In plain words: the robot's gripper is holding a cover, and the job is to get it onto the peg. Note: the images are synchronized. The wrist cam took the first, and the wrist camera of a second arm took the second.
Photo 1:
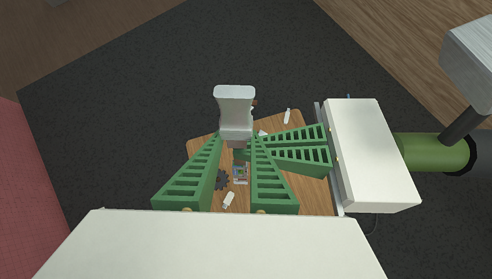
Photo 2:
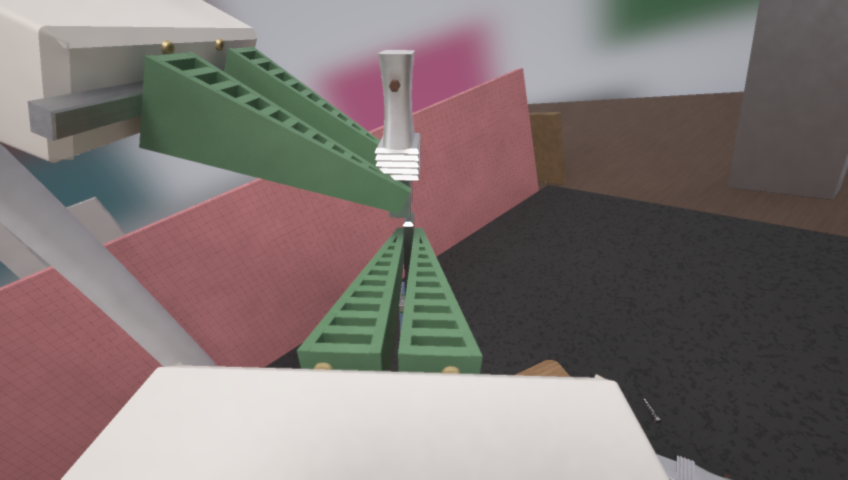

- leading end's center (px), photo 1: (237, 144)
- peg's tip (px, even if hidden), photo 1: (239, 142)
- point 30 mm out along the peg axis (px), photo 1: (238, 124)
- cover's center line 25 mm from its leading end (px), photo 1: (236, 129)
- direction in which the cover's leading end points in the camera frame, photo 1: [-0.01, 0.54, 0.84]
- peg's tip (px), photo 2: (409, 217)
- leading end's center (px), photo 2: (401, 209)
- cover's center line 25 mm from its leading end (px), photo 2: (400, 160)
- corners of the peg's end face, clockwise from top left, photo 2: (407, 211), (412, 212), (410, 222), (405, 222)
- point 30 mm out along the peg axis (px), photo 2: (408, 159)
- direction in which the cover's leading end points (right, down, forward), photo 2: [-0.01, 0.85, 0.53]
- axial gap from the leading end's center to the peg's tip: 3.5 mm
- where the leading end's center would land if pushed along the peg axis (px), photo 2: (401, 215)
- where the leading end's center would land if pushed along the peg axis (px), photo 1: (237, 145)
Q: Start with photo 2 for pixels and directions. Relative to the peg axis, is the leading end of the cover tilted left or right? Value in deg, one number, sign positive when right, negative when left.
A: 0
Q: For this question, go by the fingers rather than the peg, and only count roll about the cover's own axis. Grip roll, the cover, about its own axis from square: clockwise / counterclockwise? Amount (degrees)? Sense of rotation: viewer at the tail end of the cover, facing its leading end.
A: 0 degrees
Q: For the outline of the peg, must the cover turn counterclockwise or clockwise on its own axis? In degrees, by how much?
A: 0 degrees
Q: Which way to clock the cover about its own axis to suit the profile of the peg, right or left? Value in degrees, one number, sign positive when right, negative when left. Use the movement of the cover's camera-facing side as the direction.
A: 0
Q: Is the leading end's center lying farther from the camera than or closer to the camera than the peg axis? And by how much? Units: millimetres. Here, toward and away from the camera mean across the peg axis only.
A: 2.0 mm farther
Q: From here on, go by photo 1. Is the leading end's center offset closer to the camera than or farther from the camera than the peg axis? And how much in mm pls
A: 3.8 mm closer
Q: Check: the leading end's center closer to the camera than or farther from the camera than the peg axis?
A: closer
